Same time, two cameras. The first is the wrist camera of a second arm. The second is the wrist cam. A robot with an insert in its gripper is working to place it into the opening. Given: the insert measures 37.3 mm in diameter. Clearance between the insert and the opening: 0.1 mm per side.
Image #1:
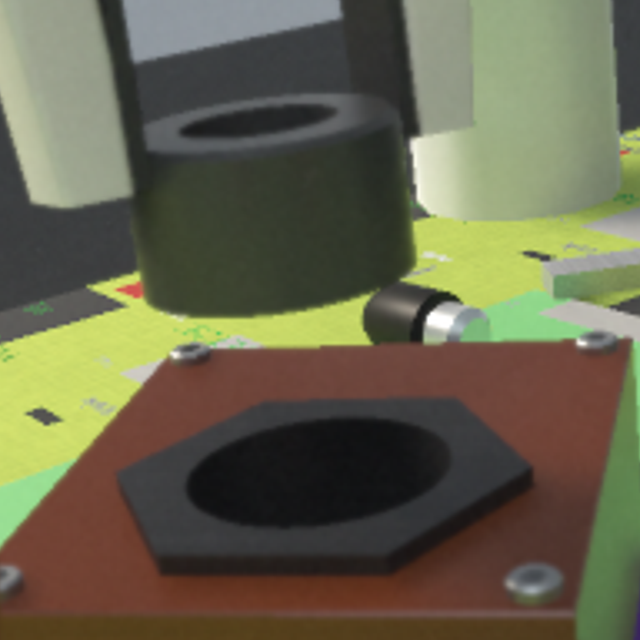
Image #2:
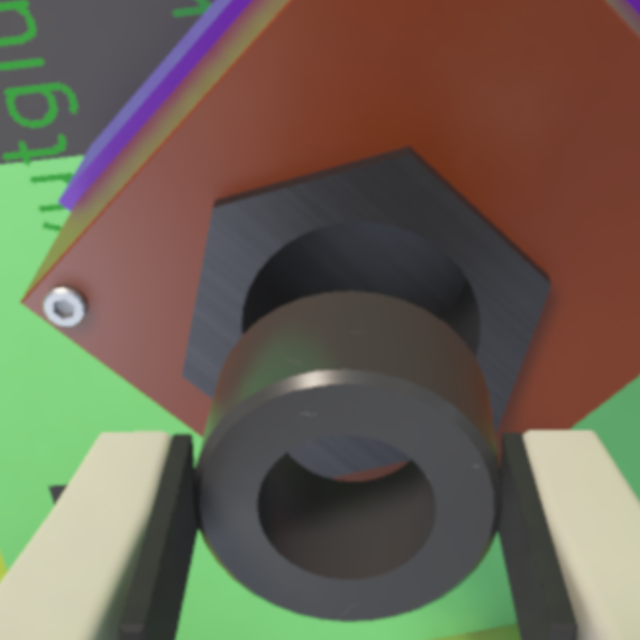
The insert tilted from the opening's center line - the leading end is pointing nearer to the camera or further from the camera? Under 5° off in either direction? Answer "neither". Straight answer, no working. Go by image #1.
neither

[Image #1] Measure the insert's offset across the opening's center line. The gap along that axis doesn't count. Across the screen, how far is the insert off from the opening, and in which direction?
2 mm to the left

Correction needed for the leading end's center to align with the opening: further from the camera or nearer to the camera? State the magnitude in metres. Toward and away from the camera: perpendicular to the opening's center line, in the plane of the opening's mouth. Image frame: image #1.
Nearer, 0.002 m

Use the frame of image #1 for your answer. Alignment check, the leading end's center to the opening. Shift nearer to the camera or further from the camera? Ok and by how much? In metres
Nearer, 0.002 m
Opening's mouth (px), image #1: [319, 469]
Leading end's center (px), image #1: [280, 275]
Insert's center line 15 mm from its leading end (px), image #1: [265, 167]
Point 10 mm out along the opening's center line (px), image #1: [310, 402]
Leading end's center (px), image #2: [351, 416]
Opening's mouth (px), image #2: [360, 331]
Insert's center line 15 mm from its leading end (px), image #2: [348, 480]
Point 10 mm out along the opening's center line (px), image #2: [359, 365]
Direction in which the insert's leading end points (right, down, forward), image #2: [0.04, -0.51, 0.86]
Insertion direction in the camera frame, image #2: [0.04, -0.54, 0.84]
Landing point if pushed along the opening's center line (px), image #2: [356, 315]
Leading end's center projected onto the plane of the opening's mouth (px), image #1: [305, 464]
